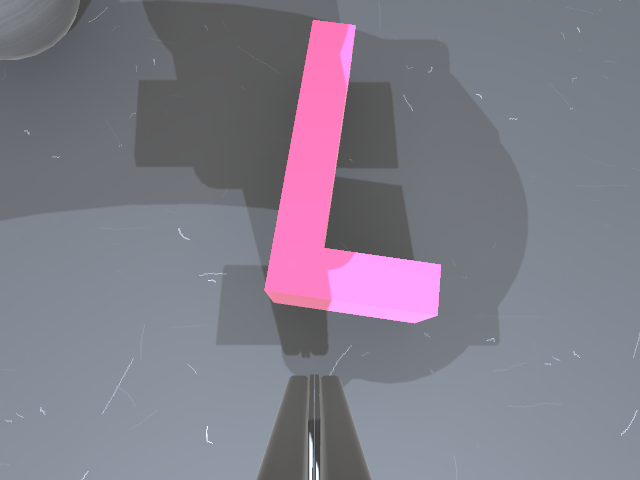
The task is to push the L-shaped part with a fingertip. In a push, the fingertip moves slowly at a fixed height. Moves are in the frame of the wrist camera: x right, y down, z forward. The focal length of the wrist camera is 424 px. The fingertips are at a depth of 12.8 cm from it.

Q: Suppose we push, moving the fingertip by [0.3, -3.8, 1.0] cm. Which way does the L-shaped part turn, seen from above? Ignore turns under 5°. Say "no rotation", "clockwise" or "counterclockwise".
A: no rotation
